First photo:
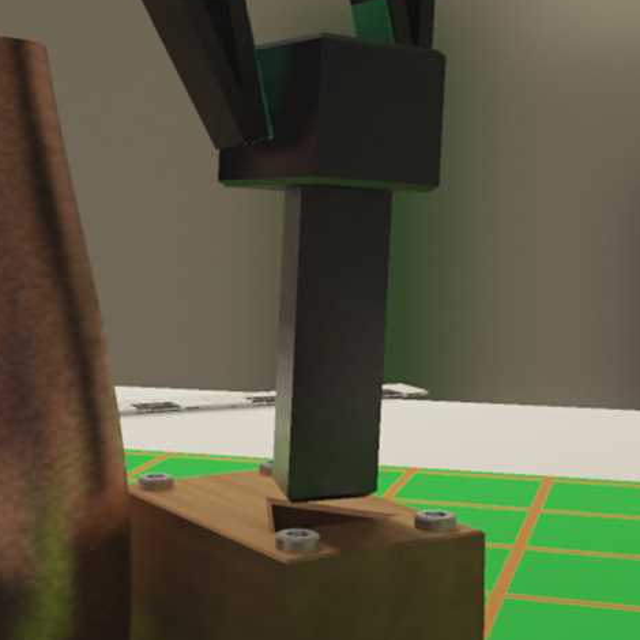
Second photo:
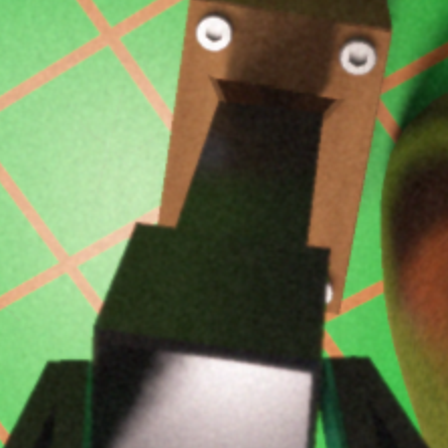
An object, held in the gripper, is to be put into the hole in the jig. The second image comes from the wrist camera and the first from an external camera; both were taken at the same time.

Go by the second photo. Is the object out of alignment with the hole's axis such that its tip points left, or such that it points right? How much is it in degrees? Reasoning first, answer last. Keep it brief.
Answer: Tip at [269, 131]
50 mm back along its center line: [230, 310]
If it were straight, that would be at [254, 311]
The difference has a component of 24.2 px left
At about 7.41 px/mm, that's 24.2 / 7.41 = 3.3 mm
Its back end leans asin(3.3 / 50) = 4° that way, so its tip points right
=> right, 4°
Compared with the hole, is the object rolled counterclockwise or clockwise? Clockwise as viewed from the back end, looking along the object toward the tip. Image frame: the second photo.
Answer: counterclockwise
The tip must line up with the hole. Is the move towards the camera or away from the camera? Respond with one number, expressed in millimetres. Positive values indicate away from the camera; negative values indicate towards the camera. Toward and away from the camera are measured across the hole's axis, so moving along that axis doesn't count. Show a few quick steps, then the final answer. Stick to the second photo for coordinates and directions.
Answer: The second photo: tip at [269, 131], hole at [270, 122]
The first photo: tip at [311, 495], hole at [312, 514]
Let g be the gap along the axis, d the offset away from the second photo's camera, and s the offset to the right in the second photo
s ≈ 0.0 mm
In the second photo it looks 1.6 mm out along the axis: 0.46 g + 0.89 d = 1.6
In the first photo it looks 3.2 mm out along the axis: 0.97 g + 0.19 d - 0.14 s = 3.2
Solving: g = 3.3 mm, d = 0.1 mm
=> -0.1
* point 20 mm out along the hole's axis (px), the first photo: [311, 396]
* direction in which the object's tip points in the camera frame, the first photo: [-0.04, 1.00, 0.06]
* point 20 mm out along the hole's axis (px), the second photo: [265, 180]
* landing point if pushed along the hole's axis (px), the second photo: [270, 123]
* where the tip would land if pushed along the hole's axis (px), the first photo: [311, 514]
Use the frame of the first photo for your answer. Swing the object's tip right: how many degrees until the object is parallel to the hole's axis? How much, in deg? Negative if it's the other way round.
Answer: 3
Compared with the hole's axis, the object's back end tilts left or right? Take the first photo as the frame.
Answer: right
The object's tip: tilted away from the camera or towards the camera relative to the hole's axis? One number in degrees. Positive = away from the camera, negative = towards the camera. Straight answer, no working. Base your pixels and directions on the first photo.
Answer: -3
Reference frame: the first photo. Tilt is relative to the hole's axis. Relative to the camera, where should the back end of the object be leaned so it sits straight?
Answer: Toward the camera
